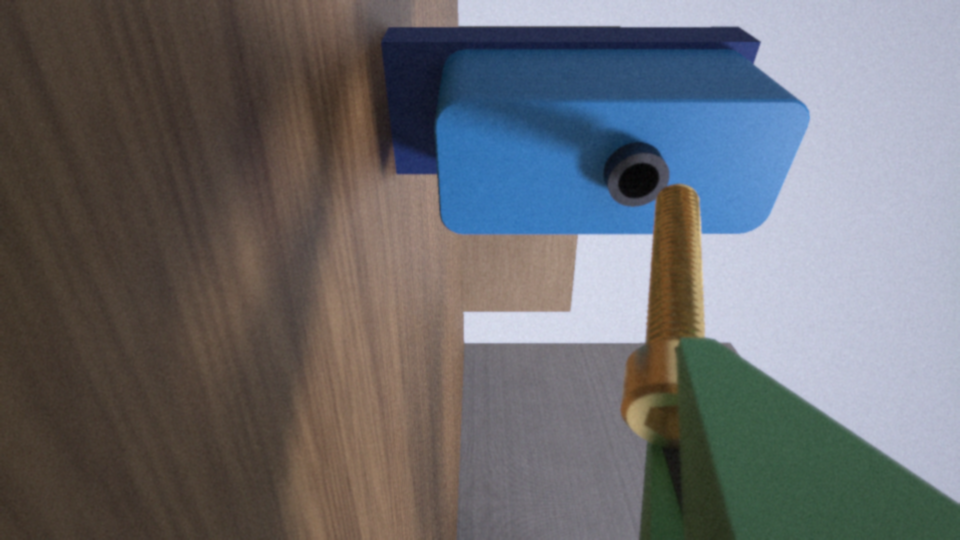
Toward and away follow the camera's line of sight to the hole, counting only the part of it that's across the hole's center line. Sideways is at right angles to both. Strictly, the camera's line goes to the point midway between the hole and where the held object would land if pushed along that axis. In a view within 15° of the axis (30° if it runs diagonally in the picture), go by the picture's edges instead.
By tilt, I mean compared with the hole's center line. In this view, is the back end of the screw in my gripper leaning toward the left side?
Yes
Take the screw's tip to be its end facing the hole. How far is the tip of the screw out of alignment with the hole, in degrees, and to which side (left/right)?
14 degrees, right
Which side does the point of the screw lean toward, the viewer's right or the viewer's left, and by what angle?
The viewer's right, 14°
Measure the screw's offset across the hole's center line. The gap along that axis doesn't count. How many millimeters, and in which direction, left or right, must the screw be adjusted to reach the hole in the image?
5.8 mm, left
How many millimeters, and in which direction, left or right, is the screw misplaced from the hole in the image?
5.8 mm, right
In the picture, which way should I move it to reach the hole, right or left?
left
